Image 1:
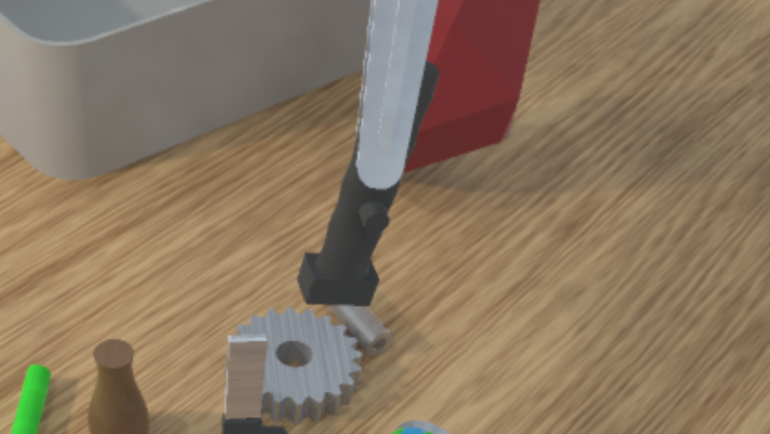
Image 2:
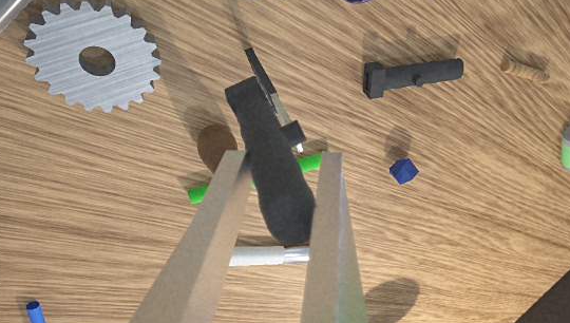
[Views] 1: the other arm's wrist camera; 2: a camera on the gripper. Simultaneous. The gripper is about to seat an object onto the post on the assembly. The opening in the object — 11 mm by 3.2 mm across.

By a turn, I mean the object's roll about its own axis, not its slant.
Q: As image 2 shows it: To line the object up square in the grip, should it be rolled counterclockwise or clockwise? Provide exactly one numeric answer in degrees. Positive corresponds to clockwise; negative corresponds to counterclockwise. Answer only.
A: +20.4

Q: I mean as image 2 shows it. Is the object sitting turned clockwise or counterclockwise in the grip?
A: Counterclockwise
